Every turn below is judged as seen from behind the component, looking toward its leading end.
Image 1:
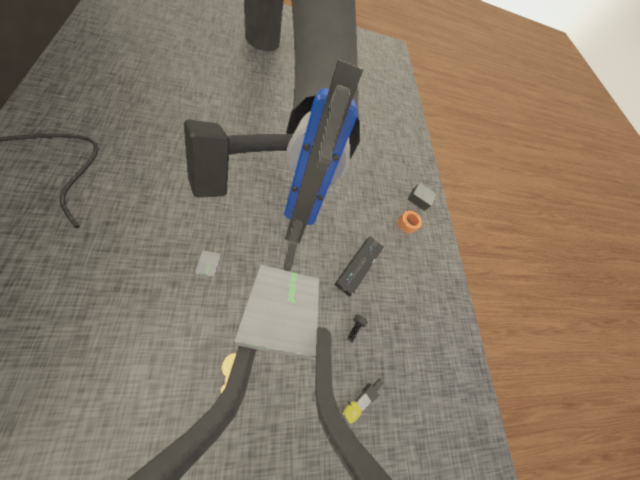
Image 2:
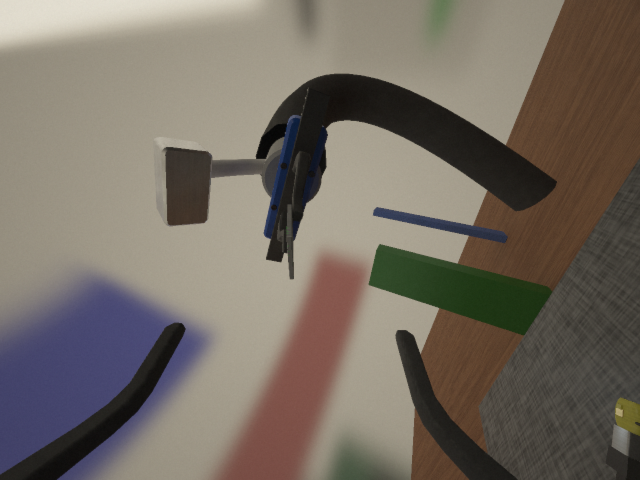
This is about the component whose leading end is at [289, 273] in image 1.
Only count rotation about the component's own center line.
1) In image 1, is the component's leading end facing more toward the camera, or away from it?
Away
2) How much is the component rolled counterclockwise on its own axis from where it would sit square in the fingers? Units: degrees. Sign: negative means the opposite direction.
-17
